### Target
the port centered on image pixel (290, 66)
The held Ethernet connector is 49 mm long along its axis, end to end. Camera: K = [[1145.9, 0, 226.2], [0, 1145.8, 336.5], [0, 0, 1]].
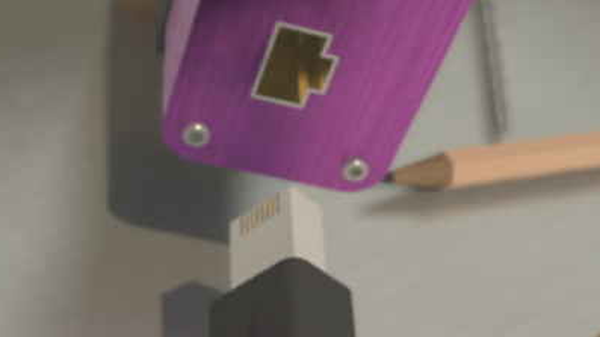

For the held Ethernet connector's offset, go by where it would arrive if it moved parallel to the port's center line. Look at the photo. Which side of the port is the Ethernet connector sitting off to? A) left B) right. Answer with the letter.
A
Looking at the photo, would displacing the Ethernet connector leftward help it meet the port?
No
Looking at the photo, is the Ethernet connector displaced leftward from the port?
Yes
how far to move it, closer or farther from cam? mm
closer, 11.4 mm
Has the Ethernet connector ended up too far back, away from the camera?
Yes
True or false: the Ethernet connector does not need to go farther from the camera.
True
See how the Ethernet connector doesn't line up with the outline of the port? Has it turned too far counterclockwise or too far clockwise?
clockwise
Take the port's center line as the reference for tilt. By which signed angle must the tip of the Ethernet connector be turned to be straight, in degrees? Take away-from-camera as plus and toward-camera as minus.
+8°
